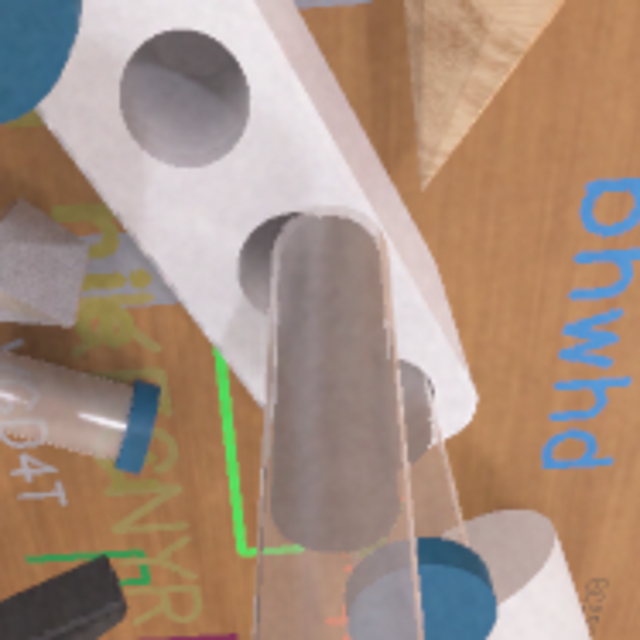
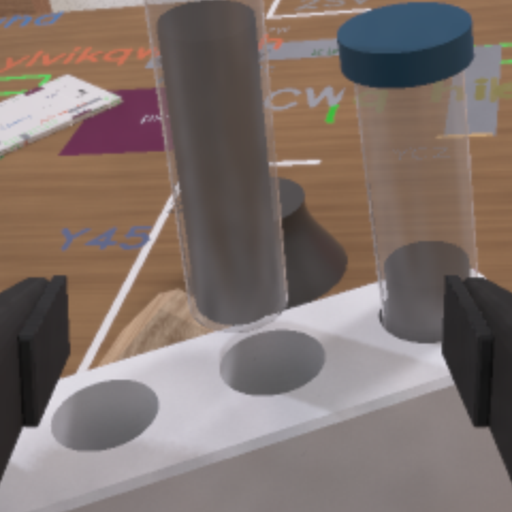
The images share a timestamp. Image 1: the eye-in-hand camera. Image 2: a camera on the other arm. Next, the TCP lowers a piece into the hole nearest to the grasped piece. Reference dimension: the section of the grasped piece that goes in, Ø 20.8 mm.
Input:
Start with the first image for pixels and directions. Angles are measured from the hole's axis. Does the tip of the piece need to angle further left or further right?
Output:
Further left

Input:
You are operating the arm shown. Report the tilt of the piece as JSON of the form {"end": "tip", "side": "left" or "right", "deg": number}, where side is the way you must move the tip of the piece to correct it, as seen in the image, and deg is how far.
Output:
{"end": "tip", "side": "left", "deg": 3.5}

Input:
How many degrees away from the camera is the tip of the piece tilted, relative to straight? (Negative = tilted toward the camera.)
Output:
-4.8°

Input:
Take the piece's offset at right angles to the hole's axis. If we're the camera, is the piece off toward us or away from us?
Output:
toward us

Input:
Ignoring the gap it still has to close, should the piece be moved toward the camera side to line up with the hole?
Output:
No

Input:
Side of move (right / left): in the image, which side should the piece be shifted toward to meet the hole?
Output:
Left
